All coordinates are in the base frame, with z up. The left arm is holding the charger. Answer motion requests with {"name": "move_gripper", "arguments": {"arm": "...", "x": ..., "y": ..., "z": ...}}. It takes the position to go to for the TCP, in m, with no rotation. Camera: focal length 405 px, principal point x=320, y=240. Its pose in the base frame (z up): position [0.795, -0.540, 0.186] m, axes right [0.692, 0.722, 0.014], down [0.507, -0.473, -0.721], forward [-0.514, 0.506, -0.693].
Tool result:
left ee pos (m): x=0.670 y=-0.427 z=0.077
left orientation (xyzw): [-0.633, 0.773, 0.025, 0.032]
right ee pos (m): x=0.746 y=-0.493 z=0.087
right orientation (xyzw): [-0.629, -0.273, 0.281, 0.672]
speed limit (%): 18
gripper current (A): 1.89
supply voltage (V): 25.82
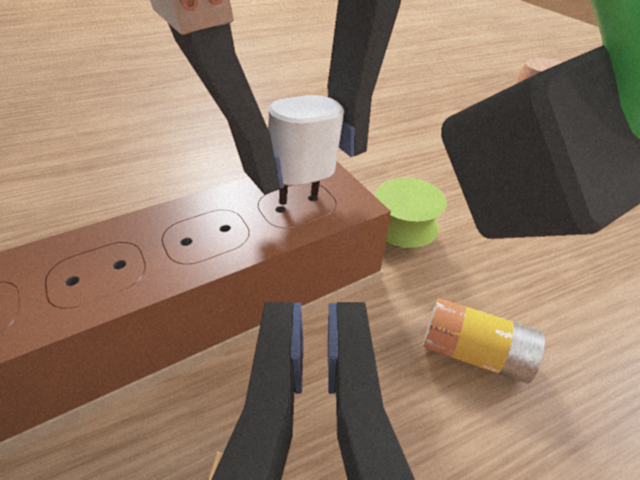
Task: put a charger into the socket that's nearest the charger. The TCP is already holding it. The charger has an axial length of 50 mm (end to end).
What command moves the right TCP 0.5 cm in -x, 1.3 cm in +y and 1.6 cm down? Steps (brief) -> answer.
Now at x=0.746 y=-0.493 z=0.087
Move by x=-0.005 y=0.013 z=-0.016
x: 0.746 - 0.005 = 0.741
y: -0.493 + 0.013 = -0.480
z: 0.087 - 0.016 = 0.071
=> {"name": "move_gripper", "arguments": {"arm": "right", "x": 0.741, "y": -0.480, "z": 0.071}}
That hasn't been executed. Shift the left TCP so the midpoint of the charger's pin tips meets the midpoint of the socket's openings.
{"name": "move_gripper", "arguments": {"arm": "left", "x": 0.671, "y": -0.429, "z": 0.076}}
